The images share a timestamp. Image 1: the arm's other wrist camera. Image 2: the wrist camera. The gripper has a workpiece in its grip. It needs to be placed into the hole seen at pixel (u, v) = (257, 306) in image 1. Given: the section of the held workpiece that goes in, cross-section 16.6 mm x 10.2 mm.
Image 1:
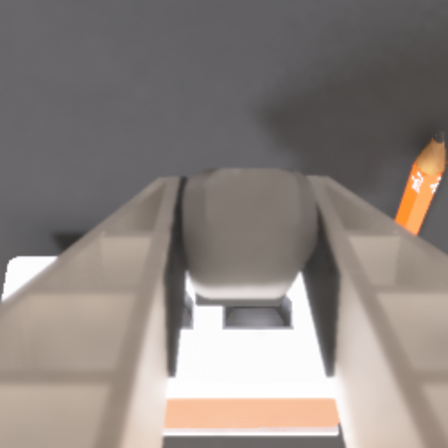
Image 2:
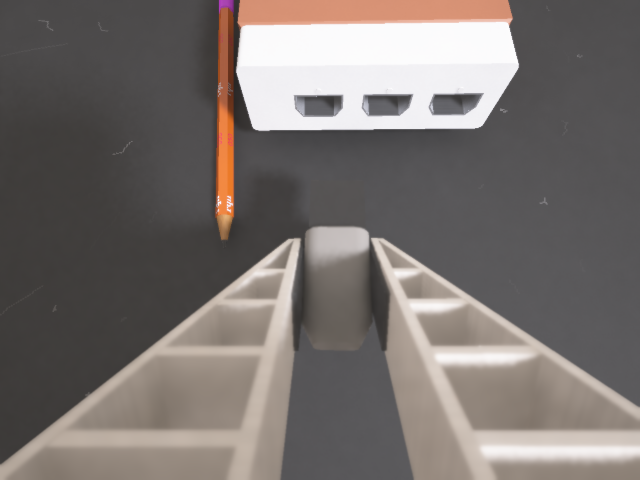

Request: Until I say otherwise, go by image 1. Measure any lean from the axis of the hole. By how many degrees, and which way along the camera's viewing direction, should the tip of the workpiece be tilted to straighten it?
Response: 8° toward the camera

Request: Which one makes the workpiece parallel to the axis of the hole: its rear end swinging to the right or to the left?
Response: left

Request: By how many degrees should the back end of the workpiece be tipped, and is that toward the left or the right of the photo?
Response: 2°, toward the left.

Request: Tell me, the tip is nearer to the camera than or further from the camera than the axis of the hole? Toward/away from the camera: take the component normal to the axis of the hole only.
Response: nearer

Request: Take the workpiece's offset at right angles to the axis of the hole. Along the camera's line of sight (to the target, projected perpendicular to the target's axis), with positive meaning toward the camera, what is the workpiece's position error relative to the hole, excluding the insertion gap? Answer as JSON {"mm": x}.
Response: {"mm": 8.8}

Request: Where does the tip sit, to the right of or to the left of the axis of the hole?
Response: left

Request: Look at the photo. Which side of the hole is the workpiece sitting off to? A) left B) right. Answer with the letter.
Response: A
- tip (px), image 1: (237, 281)
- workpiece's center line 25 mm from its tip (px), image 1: (243, 250)
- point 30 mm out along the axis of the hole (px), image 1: (262, 264)
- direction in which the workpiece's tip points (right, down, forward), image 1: [-0.01, 0.36, 0.93]
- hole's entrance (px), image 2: (318, 106)
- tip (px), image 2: (336, 189)
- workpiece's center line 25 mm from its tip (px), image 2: (336, 258)
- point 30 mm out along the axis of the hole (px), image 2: (318, 173)
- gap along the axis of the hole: 41.1 mm
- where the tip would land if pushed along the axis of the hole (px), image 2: (334, 90)
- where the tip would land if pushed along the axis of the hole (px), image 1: (234, 337)

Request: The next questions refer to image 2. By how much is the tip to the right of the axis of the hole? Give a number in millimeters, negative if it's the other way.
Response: 6.1

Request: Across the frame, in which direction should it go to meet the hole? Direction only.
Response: left
